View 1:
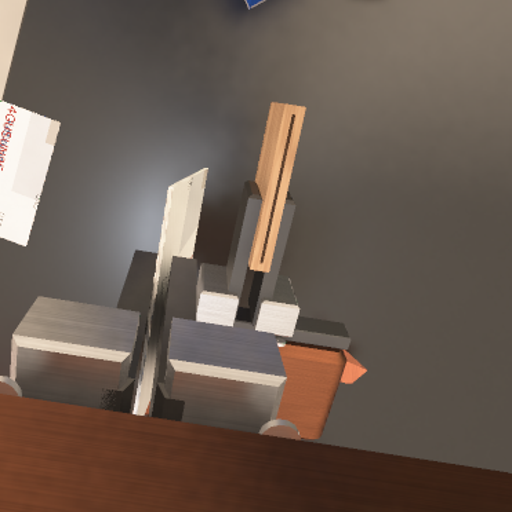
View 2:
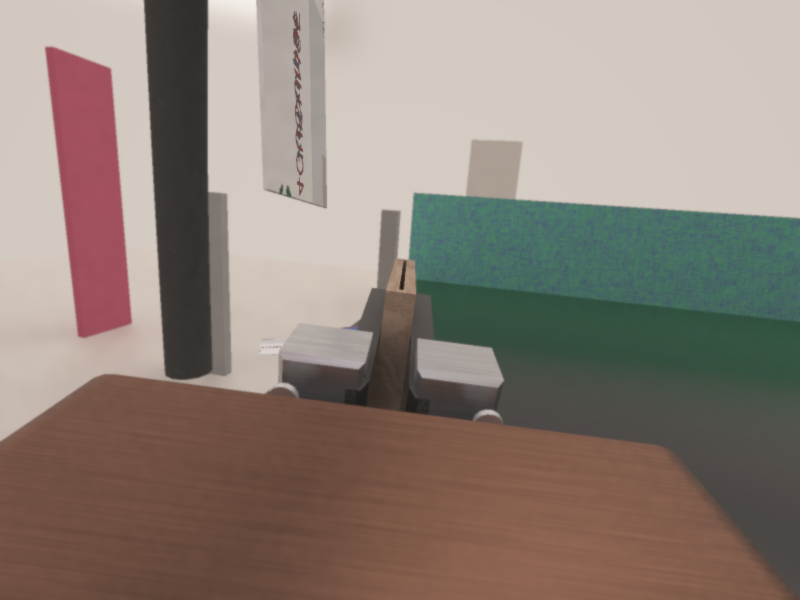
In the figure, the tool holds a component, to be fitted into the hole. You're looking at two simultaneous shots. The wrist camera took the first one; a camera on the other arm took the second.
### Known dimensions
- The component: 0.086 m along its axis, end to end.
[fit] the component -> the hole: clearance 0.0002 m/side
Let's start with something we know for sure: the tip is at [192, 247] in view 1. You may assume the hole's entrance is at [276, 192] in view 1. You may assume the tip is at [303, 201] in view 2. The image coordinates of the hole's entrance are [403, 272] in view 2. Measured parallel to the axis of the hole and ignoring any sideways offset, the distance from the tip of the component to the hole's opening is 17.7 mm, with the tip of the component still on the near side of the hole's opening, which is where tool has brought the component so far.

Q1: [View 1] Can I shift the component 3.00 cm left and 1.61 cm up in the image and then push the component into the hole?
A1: No. That move goes the wrong way. Swing the component's rear end 6° right and 5° down in the image, pivoting on its tip. Move the component 3.00 cm right and 1.61 cm up in the image. Then push it straight in.
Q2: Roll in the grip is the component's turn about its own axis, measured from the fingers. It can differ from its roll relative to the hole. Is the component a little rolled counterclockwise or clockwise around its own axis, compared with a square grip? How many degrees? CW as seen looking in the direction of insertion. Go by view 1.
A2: 0°
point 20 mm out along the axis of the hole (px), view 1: [285, 202]
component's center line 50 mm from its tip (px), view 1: [173, 281]
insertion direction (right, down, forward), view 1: [0.04, -0.33, 0.94]
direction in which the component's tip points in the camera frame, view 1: [0.14, -0.24, 0.96]
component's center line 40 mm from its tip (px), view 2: [299, 26]
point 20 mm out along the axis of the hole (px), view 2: [412, 206]
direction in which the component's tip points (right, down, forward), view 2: [-0.01, 0.99, 0.16]
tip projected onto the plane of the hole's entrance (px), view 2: [298, 270]
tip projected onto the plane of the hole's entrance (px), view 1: [192, 234]
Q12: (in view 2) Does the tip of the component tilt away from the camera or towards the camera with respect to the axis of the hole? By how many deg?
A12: towards, 5°
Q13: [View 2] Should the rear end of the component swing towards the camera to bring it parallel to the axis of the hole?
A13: yes
